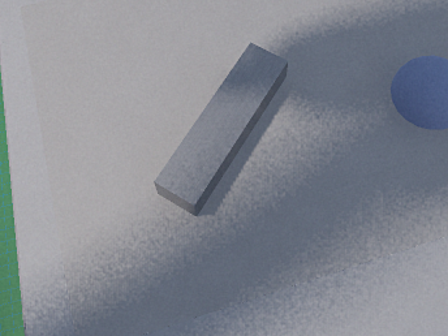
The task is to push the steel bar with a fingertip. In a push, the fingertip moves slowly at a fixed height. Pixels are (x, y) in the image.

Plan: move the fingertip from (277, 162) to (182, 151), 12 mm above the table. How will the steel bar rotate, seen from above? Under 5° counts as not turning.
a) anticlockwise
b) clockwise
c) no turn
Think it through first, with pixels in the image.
In the image, it goes mostly left.
The center of mass is at (224, 125).
The push's line passes below the center of mass.
Pushing left, below the center of mass, turns it clockwise.
Answer: b
